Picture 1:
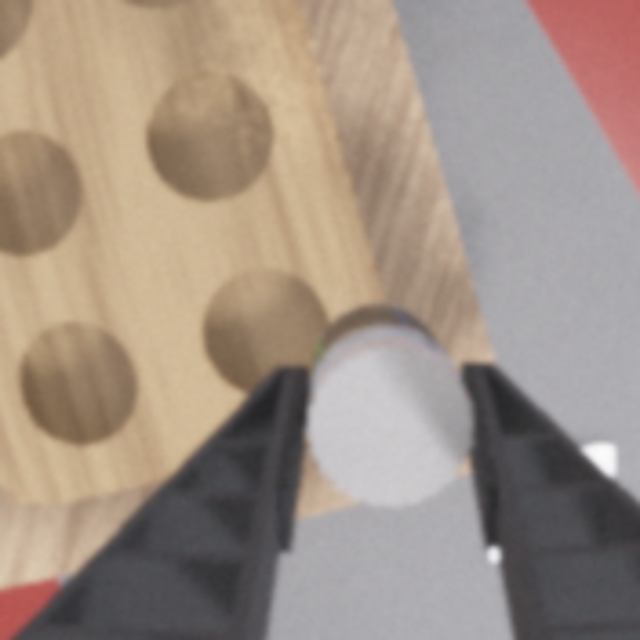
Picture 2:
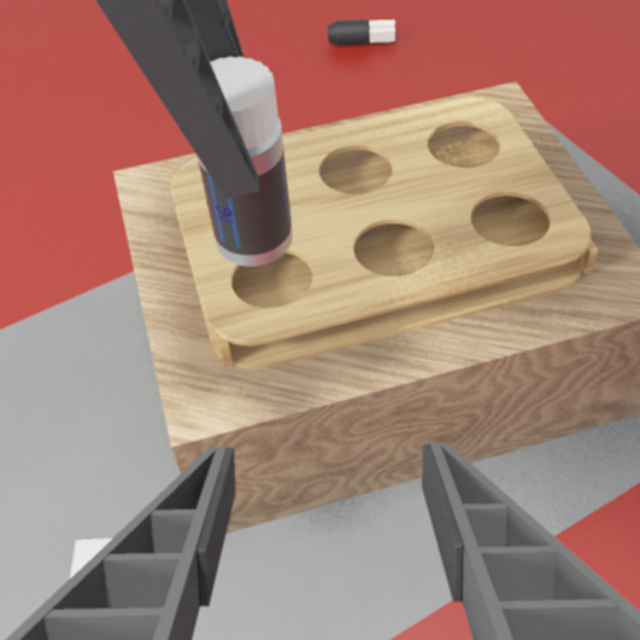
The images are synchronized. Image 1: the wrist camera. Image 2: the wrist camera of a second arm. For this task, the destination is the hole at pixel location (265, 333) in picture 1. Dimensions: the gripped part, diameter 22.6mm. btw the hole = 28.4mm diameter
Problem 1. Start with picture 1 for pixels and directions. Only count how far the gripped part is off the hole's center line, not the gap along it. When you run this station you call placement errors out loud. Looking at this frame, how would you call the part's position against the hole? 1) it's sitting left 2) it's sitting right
2
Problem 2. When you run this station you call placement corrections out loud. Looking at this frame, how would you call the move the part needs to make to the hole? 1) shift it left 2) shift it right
1
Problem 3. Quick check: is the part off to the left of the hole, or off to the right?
It's off to the right.
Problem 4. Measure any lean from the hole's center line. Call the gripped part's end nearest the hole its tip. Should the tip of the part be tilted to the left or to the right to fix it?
The tip should be tilted to the right.
